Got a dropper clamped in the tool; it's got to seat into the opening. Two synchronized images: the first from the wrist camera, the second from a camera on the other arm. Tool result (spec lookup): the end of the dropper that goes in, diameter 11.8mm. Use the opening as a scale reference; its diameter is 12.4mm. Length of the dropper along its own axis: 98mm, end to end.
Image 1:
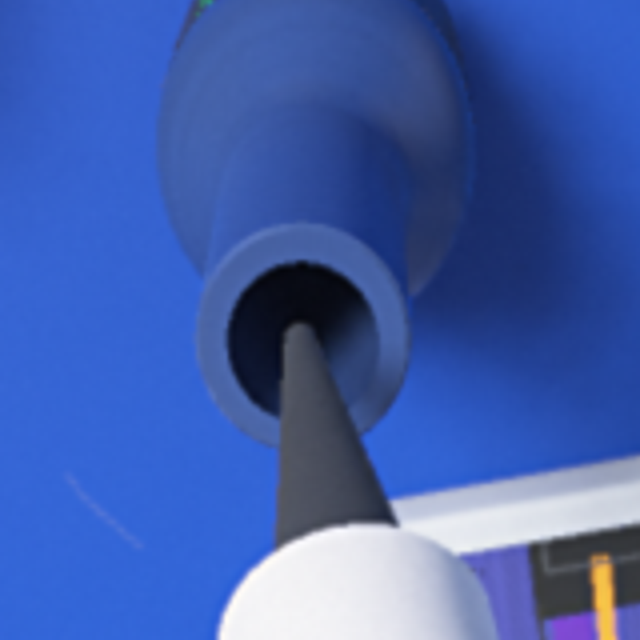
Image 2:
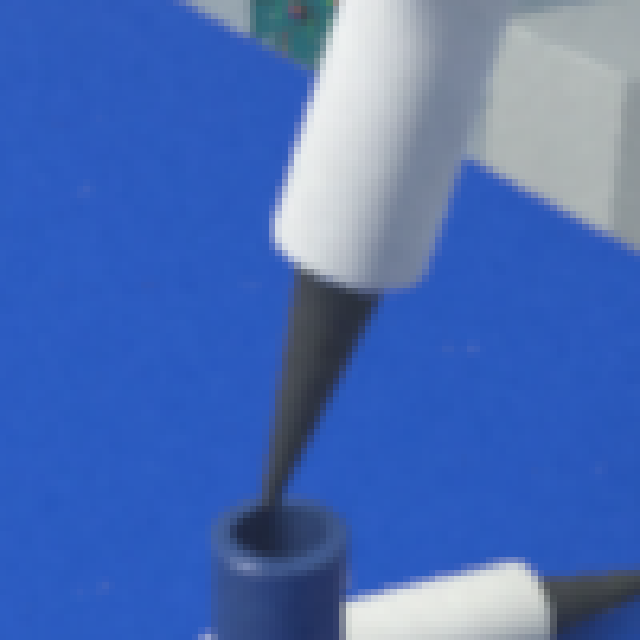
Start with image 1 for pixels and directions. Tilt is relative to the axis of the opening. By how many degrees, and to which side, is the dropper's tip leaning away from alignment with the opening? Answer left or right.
8 degrees, left
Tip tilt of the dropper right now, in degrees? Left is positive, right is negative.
+8°
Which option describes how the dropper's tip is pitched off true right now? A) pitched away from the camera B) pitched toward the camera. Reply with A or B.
B
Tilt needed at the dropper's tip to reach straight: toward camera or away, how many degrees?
Away, 12°
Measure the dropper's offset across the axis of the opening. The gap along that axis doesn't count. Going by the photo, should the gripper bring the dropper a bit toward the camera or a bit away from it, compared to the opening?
A bit away from the camera, 2 mm.
